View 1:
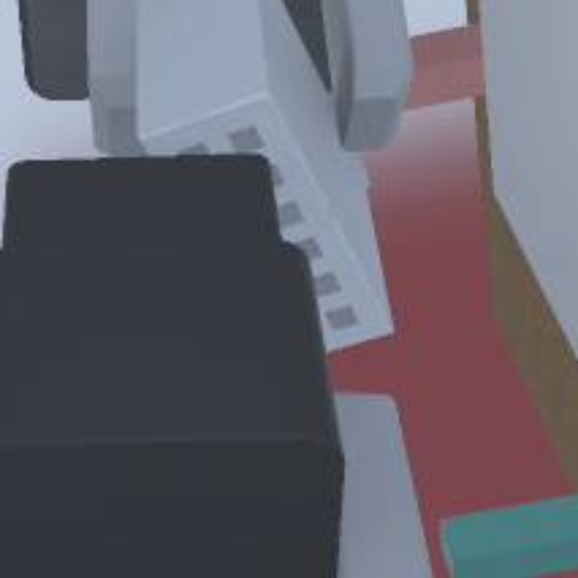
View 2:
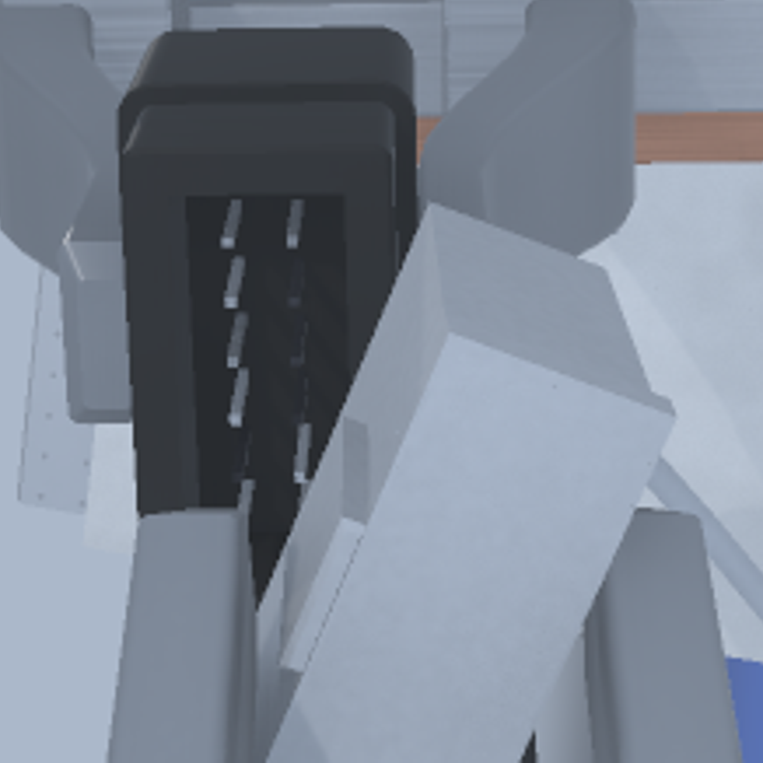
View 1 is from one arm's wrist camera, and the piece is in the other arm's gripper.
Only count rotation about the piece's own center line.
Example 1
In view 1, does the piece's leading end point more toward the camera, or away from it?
Toward

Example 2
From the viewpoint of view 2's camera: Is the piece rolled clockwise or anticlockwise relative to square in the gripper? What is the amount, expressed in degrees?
Clockwise, 23 degrees

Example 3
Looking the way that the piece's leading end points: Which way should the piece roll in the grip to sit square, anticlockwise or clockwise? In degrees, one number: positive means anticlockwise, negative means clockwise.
23

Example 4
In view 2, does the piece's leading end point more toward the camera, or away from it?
Away
